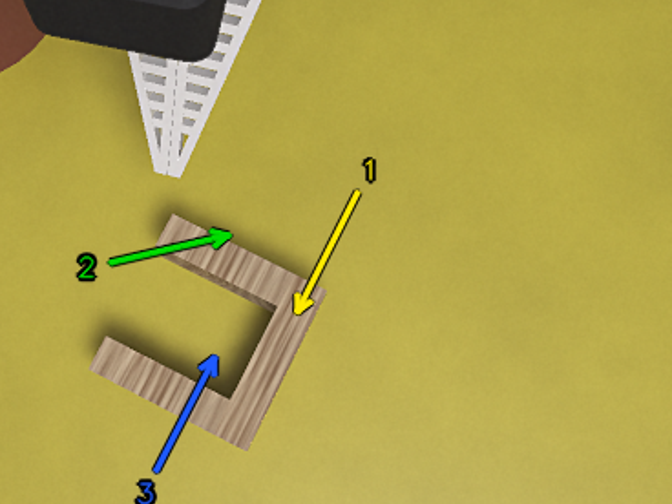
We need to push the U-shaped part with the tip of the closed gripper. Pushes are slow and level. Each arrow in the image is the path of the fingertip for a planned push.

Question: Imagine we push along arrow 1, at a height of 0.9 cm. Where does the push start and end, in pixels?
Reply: From (357, 192) to (297, 311)

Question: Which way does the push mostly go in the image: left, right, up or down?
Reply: down

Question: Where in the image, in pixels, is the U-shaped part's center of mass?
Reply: (223, 340)

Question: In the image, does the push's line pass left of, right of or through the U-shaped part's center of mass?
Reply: Right of it

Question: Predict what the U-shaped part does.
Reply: It slides, and turns clockwise by about 5° (seen from above).
